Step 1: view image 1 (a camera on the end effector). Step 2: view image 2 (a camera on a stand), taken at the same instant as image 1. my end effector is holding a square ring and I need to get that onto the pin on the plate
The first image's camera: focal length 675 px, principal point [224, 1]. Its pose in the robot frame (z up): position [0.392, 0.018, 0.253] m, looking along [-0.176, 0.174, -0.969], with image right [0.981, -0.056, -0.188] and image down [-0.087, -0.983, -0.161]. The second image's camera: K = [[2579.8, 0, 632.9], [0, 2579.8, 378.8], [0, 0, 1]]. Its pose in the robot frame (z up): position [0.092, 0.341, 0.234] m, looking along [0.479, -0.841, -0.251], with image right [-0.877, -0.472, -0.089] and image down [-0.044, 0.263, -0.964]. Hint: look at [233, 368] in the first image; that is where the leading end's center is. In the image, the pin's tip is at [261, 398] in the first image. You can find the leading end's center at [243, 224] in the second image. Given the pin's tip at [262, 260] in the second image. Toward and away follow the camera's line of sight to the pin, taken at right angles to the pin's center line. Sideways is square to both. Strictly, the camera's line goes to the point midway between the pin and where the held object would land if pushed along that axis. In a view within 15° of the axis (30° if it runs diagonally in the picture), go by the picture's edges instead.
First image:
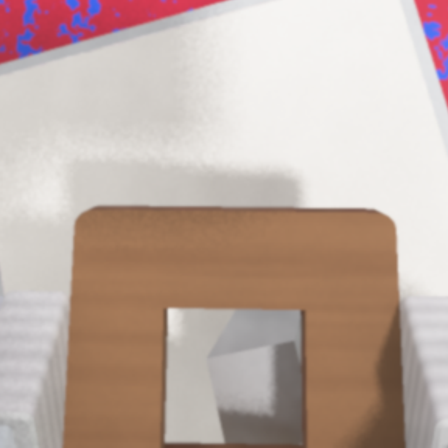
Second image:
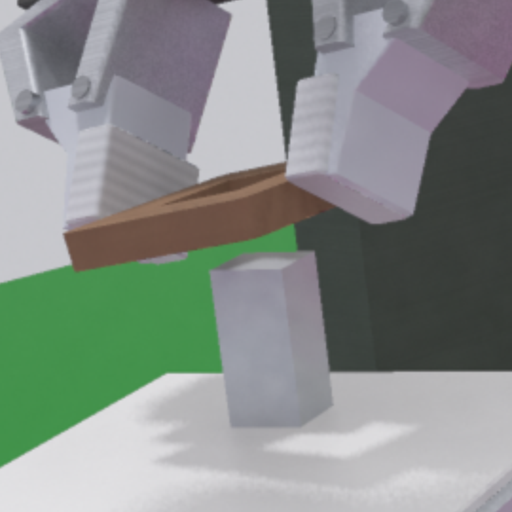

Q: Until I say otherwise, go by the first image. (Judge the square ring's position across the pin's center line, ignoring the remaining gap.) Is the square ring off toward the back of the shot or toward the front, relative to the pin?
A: Toward the front
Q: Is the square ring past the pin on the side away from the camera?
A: No
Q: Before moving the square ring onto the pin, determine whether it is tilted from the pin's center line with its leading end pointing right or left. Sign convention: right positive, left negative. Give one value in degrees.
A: -8
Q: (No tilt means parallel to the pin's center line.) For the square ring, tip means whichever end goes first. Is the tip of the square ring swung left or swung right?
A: It's swung left.
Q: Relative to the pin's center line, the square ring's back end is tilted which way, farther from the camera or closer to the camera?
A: Closer
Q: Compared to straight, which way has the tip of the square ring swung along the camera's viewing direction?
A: Away from the camera
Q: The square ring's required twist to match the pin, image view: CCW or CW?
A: CCW
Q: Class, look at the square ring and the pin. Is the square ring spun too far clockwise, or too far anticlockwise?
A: clockwise
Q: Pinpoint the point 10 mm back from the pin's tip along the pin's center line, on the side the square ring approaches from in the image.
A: [251, 428]
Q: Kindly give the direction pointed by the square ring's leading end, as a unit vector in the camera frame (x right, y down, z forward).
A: [0.02, 0.20, 0.98]
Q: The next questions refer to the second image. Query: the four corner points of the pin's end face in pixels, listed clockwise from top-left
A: [209, 270], [244, 252], [314, 251], [281, 268]
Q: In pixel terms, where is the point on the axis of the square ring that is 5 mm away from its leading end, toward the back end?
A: [235, 196]
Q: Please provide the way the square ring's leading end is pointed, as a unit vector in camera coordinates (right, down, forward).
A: [0.25, 0.95, 0.19]
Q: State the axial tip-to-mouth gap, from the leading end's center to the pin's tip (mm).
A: 8
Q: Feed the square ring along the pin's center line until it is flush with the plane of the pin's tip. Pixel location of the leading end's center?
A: [249, 269]
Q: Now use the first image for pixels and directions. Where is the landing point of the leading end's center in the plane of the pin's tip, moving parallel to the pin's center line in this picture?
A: [243, 349]
